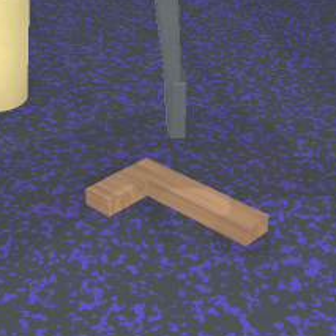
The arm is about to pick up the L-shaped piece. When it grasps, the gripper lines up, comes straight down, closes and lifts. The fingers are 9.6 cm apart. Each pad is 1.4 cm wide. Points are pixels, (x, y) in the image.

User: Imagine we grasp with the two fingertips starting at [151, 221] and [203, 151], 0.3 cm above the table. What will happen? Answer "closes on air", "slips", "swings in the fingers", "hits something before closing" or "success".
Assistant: success
